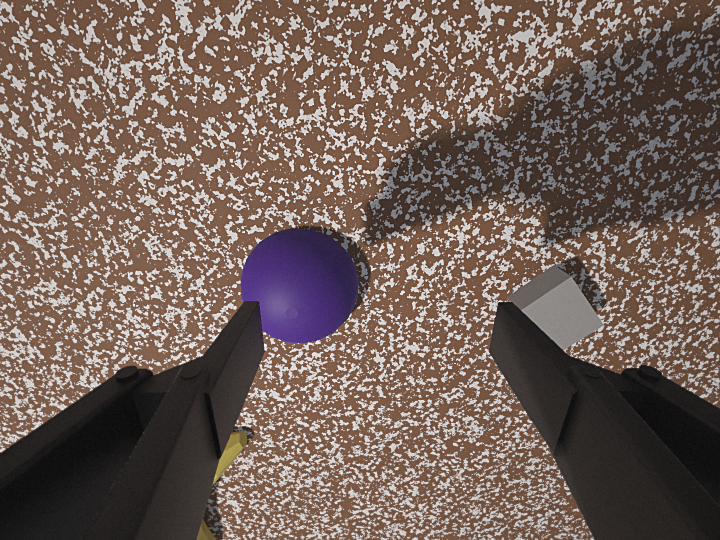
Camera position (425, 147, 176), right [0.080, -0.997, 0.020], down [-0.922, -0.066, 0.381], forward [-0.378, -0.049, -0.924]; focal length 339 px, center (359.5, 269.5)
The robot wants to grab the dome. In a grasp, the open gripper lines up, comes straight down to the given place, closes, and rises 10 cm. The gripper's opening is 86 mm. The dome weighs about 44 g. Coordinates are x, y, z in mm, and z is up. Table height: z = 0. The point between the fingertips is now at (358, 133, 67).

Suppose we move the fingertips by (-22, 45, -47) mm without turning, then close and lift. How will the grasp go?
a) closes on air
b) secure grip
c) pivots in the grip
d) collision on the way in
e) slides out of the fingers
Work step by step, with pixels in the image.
Open fingertips: (197, 309) and (365, 310)
Their height above the table: 21 mm
Way in: clear.
The fingers overlap it by 12 mm from their tips.
They meet a corner or a slope.
That's too steep for friction to hold.
Answer: e

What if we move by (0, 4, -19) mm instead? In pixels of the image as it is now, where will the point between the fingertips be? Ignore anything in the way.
(365, 303)

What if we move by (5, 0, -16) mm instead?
(376, 297)

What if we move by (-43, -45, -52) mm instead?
(443, 347)

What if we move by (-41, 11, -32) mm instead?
(344, 361)
